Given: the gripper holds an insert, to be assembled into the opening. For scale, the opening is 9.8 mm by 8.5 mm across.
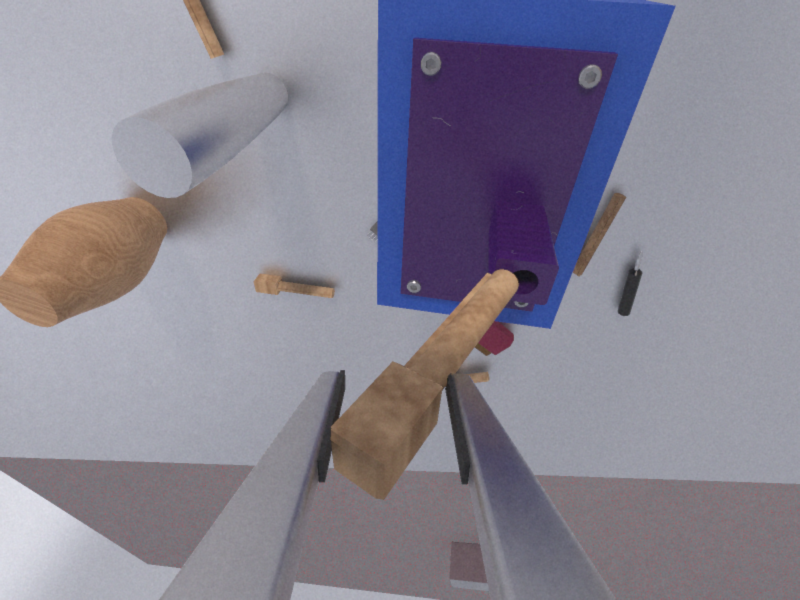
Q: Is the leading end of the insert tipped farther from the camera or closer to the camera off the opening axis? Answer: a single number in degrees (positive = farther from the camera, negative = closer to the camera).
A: +8.2
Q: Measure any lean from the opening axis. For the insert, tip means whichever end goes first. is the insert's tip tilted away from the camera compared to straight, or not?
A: yes
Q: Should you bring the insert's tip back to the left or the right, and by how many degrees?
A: The left, 22.9°
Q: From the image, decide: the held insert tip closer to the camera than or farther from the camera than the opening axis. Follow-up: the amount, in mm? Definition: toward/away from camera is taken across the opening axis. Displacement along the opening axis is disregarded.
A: closer, 2 mm
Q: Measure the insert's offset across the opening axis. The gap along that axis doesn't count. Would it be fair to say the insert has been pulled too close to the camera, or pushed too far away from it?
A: pulled
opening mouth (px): x=522, y=282
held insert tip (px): x=504, y=282
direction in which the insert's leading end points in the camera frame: [0.55, -0.50, 0.67]
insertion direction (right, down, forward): [0.16, -0.63, 0.76]
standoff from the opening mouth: 2 mm
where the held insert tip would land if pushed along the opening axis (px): x=504, y=277
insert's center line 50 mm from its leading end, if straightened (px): x=513, y=449
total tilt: 24.2°
